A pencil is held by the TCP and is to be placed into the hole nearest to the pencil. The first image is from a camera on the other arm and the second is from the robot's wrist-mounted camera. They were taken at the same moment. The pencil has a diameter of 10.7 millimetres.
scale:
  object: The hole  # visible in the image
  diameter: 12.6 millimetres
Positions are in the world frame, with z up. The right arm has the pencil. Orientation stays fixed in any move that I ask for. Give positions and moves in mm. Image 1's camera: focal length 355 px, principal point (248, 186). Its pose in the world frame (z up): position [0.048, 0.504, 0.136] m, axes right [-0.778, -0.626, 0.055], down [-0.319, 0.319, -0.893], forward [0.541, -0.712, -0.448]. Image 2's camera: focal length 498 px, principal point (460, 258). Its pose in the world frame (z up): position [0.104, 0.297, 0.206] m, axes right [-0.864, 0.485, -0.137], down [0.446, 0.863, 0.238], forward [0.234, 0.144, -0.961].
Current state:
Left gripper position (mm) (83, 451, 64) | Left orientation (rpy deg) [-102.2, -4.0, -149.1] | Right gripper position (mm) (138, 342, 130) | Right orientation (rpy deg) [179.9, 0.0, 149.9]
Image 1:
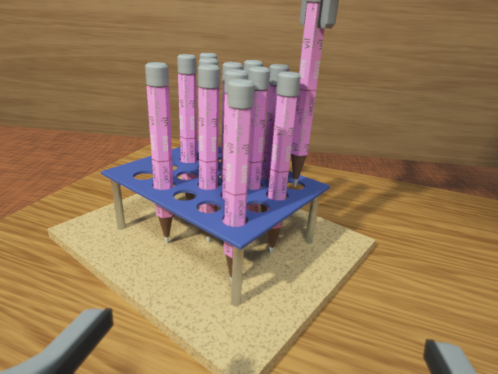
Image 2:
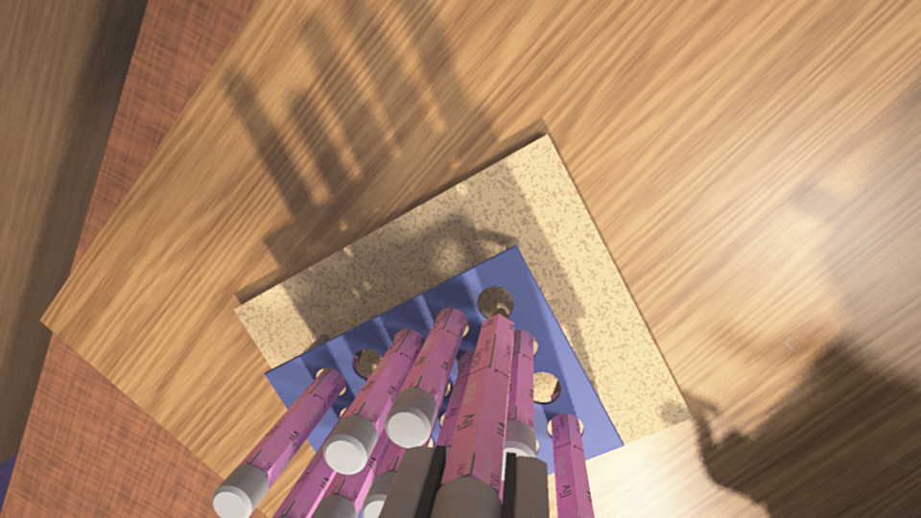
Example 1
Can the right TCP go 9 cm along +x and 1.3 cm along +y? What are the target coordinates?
(228, 355, 130)

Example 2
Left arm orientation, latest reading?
[-102.2, -4.0, -149.1]
